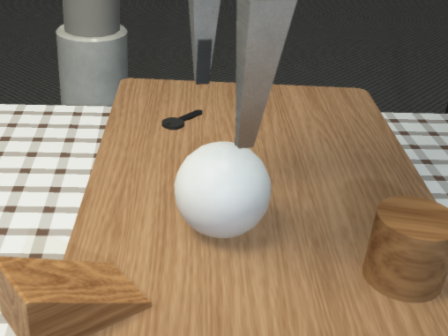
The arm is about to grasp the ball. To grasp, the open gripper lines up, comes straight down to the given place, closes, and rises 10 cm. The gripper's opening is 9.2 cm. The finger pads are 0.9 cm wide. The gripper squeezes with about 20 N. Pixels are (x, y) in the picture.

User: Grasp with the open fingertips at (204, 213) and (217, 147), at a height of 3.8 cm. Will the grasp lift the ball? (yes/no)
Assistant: yes
